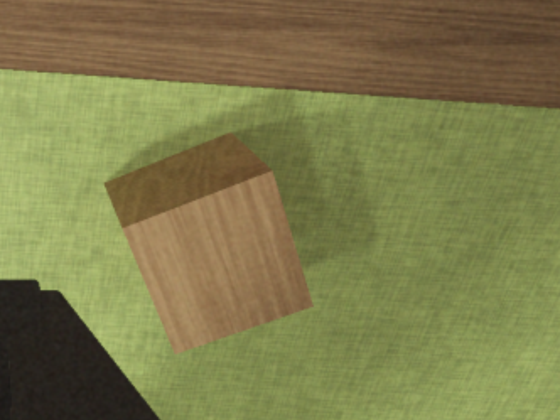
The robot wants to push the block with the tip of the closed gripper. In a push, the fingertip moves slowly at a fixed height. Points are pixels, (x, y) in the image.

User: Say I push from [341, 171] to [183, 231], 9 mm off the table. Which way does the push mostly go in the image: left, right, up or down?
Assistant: left

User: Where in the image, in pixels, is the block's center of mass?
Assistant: [203, 241]

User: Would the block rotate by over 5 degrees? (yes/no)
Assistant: no
